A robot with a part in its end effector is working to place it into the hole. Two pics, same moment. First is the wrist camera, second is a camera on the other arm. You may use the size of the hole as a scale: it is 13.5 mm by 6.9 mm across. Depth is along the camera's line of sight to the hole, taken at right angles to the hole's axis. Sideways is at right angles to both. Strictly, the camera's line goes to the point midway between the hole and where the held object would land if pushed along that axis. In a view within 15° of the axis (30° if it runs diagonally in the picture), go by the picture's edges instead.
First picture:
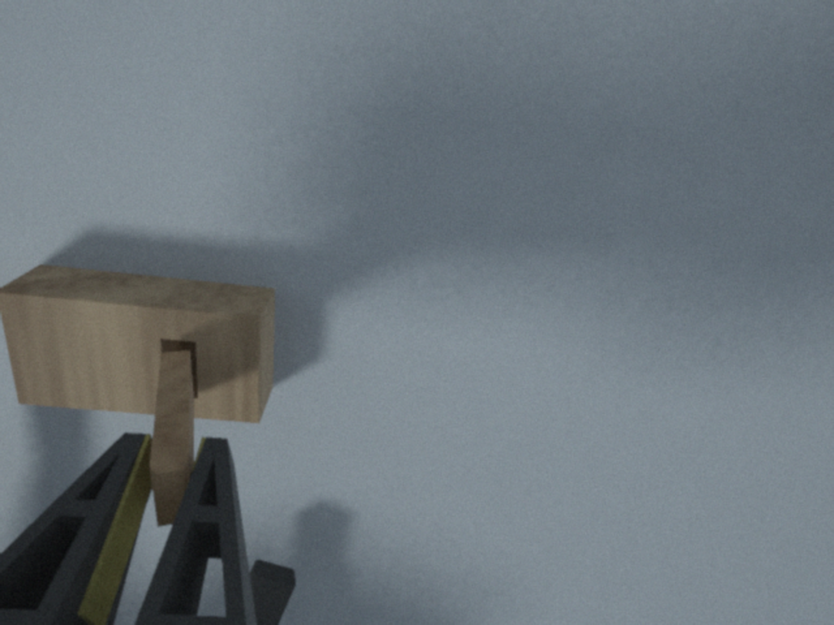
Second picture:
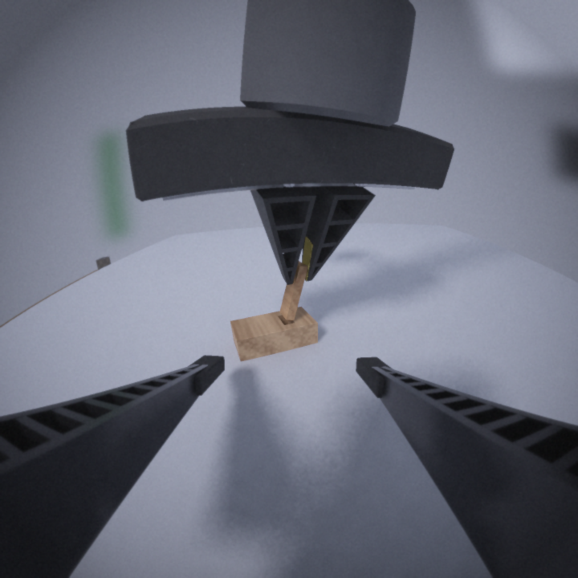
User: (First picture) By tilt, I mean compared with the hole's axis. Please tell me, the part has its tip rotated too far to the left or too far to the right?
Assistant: Too far to the left.
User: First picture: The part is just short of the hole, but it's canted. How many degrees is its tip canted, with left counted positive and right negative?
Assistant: +15°
